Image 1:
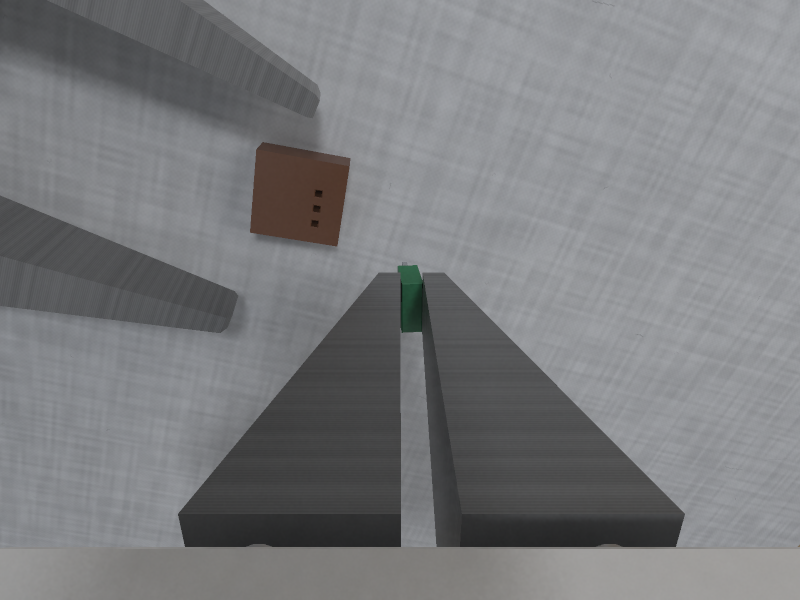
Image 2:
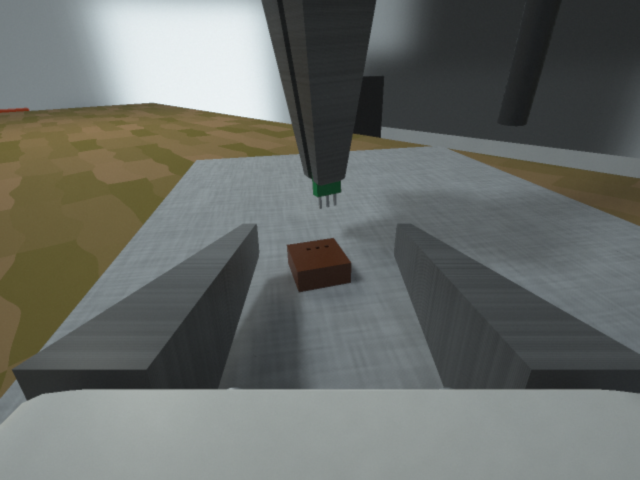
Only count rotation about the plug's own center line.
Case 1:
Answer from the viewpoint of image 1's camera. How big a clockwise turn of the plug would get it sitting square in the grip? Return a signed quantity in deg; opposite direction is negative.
0.0
